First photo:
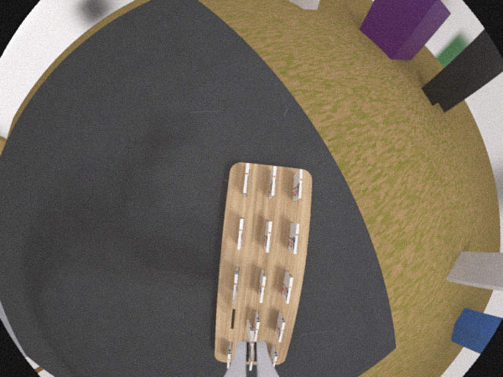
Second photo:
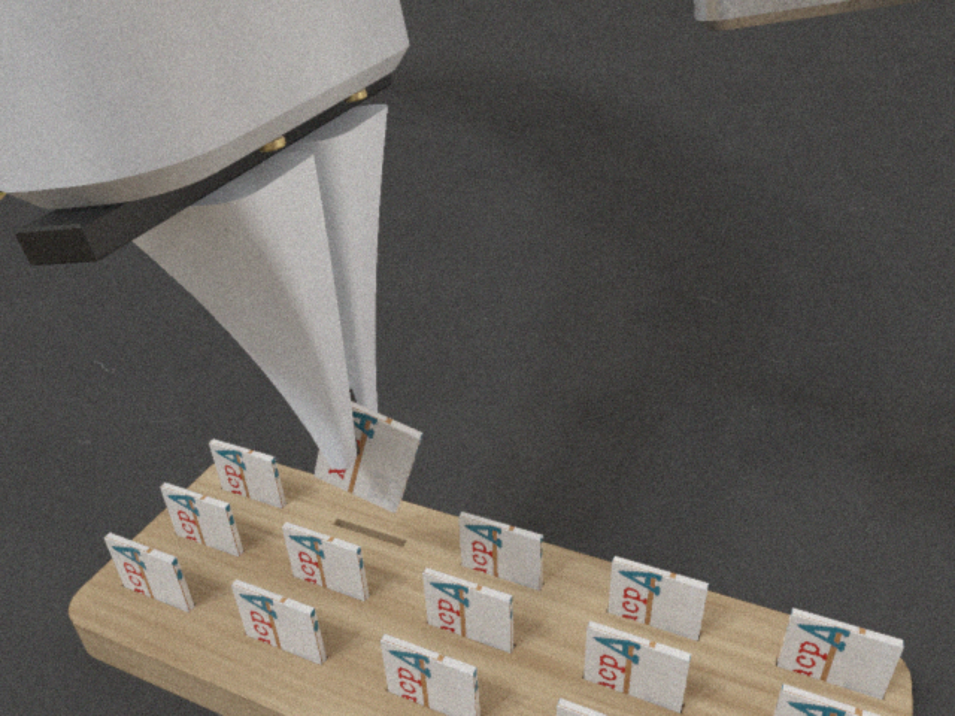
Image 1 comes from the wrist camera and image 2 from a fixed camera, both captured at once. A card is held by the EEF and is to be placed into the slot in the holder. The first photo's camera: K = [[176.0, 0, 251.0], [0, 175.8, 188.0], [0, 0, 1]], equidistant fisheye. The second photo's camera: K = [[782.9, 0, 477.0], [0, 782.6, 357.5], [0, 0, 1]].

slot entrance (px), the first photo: (232, 319)
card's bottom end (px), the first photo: (248, 332)
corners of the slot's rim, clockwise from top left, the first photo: (232, 308), (235, 309), (233, 329), (230, 328)
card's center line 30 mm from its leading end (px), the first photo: (252, 345)
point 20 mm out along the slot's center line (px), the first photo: (231, 330)
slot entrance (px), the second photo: (369, 531)
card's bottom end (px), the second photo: (356, 492)
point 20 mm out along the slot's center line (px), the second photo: (361, 483)
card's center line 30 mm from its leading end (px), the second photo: (374, 420)
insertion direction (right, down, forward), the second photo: [0.04, 0.83, 0.55]
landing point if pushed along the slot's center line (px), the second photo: (369, 571)
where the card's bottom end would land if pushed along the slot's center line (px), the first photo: (248, 314)

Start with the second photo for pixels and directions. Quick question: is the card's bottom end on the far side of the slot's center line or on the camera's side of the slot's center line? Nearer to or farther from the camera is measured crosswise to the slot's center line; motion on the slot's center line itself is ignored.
camera's side

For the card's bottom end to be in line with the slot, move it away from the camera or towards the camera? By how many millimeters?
away, 15.8 mm

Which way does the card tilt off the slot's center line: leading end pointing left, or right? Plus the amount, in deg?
left, 13.9 deg

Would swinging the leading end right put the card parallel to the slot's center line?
yes

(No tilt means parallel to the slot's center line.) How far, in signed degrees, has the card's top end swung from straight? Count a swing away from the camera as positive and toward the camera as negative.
-14.5°

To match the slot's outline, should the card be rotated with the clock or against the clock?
with
